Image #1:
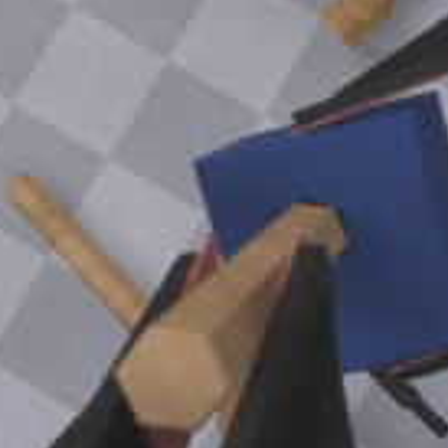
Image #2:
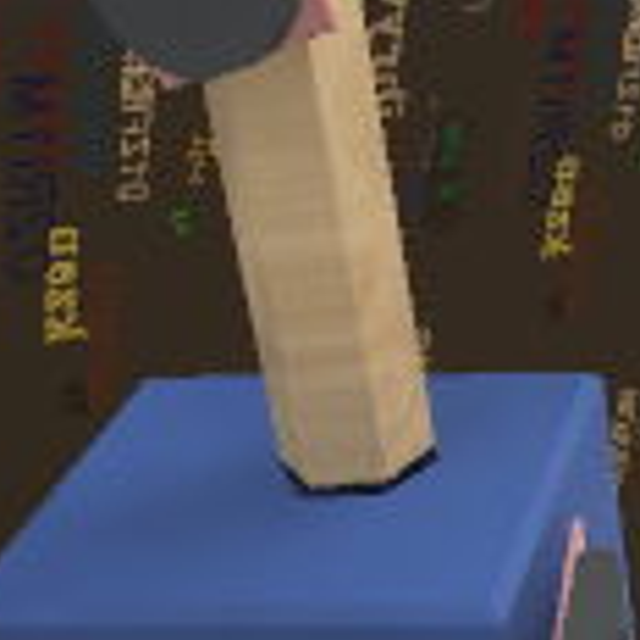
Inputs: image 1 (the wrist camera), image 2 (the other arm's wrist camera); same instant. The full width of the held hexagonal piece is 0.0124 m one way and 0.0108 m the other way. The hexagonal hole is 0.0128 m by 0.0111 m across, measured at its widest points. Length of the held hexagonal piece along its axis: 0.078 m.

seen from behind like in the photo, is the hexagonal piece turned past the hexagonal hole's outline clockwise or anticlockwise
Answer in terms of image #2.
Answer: anticlockwise

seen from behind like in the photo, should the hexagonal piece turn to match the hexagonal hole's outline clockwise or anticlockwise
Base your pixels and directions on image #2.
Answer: clockwise
